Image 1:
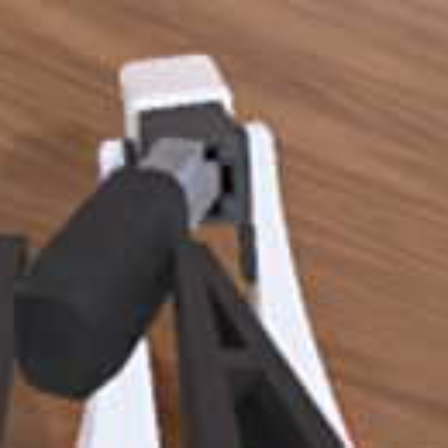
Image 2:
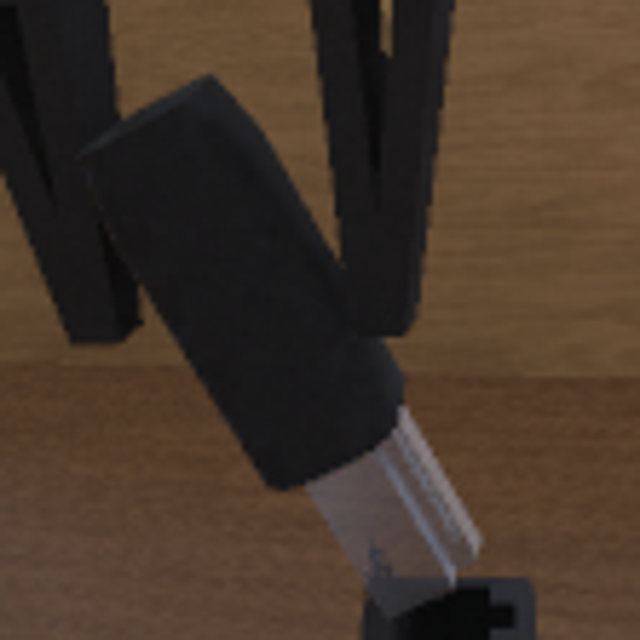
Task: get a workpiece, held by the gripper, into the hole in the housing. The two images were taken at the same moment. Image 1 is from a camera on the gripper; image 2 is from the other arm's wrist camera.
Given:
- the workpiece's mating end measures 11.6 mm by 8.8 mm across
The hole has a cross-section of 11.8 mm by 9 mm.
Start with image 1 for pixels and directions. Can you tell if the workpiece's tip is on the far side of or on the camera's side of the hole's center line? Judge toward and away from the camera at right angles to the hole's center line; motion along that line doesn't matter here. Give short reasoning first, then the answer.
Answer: Image 1: tip at [184, 172], hole at [198, 184]
Image 2: tip at [425, 576], hole at [449, 615]
Let g be the gap along the axis, d the offset away from image 1's camera, and s the offset to the right in image 1
s ≈ -1.4 mm
In image 1 it looks -2.3 mm out along the axis: 0.45 g + 0.89 d + 0.01 s = -2.3
In image 2 it looks 3.4 mm out along the axis: 0.9 g - 0.43 d + 0.09 s = 3.4
Solving: g = 2.2 mm, d = -3.7 mm
Answer: camera's side
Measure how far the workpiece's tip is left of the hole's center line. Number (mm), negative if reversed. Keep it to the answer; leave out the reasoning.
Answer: 1.4
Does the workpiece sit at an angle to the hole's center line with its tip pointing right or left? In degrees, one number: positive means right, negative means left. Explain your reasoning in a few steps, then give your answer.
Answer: Tip at [184, 172]
30 mm back along its center line: [107, 275]
If it were straight, that would be at [218, 272]
The difference has a component of 107.1 px left
At about 7.82 px/mm, that's 107.1 / 7.82 = 13.7 mm
Its tail end leans asin(13.7 / 30) = 27° that way, so its tip points right
Answer: 27
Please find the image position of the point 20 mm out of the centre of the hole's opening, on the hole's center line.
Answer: [220, 245]
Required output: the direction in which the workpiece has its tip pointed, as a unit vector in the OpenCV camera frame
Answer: [0.44, -0.42, 0.80]
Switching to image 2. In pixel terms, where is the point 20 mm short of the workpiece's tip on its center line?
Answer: [311, 386]
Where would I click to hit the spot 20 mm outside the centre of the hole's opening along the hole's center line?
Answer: [447, 395]
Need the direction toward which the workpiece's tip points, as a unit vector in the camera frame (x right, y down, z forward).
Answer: [0.46, 0.82, 0.33]
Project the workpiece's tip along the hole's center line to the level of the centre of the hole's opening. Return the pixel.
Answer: [425, 598]
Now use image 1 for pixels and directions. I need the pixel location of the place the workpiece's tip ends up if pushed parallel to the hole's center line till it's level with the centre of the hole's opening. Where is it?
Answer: [183, 167]
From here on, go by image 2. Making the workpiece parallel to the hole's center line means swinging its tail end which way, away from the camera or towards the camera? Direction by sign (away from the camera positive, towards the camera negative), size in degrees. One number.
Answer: 0
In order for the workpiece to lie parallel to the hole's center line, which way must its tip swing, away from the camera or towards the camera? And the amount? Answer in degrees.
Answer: 0°
